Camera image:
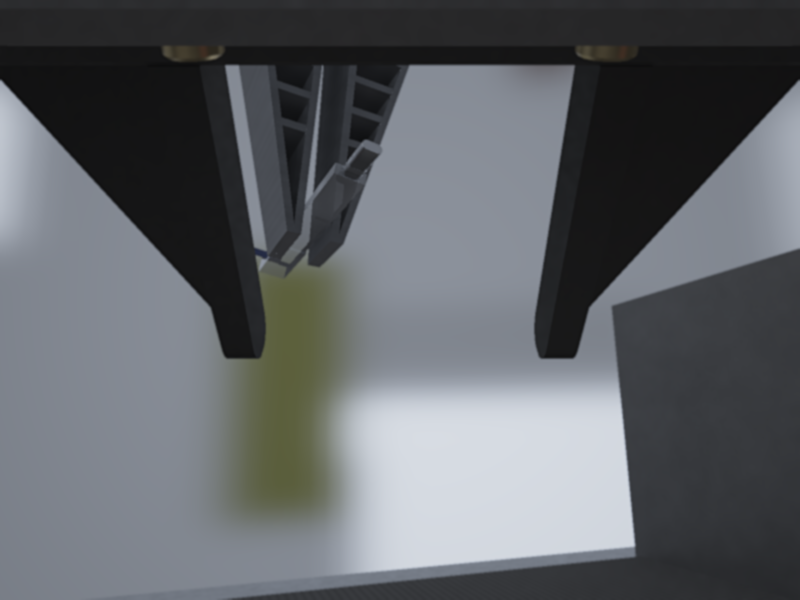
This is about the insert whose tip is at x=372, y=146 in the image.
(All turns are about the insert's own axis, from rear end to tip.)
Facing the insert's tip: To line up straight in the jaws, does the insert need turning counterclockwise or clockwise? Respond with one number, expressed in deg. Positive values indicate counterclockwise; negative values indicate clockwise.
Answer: 6
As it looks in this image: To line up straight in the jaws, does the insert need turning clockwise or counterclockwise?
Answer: Counterclockwise
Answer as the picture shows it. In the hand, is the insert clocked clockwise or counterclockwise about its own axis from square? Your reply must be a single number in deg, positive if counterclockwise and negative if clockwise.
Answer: -6
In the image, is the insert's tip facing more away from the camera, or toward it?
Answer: Toward
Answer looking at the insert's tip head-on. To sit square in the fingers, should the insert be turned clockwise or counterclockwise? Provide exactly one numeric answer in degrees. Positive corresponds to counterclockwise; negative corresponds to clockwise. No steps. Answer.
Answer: 6
